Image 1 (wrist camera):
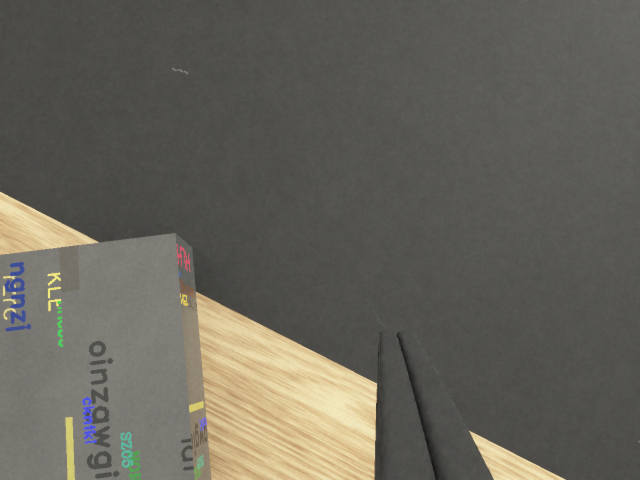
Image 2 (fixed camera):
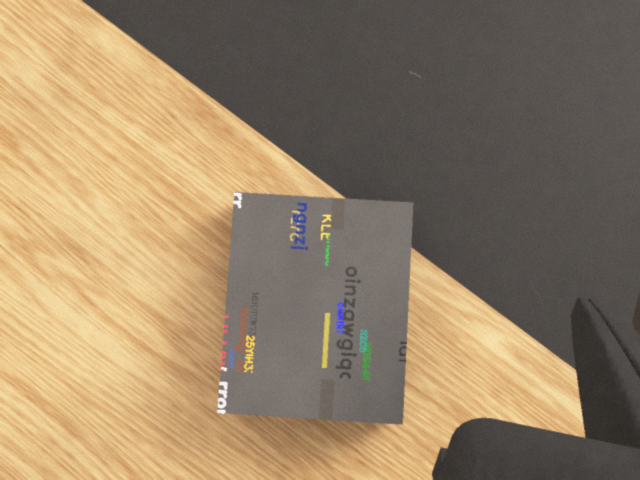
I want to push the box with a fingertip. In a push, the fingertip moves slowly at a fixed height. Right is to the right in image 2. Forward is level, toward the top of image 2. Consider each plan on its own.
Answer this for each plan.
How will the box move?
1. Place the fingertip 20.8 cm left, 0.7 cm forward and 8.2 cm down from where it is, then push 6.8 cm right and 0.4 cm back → It slides along with almost no turn.
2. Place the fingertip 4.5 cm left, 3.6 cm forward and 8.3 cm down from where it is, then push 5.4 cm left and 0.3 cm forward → It slides, and turns counterclockwise by about 15° (seen from above).
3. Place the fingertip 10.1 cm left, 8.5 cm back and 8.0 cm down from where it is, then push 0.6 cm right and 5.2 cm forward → It slides, and turns counterclockwise by about 5° (seen from above).
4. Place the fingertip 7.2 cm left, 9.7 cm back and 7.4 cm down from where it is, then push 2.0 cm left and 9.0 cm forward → It slides, and turns counterclockwise by about 15° (seen from above).
